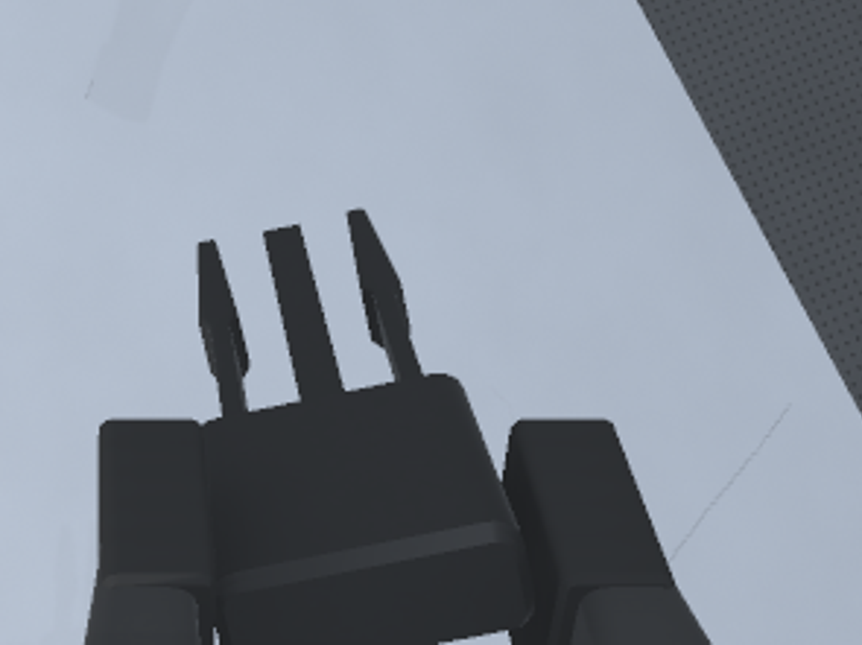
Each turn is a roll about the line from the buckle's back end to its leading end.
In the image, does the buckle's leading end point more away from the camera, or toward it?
Away
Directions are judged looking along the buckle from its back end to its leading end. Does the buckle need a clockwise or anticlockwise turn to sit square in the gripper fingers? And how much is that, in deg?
Clockwise, 13.4 degrees
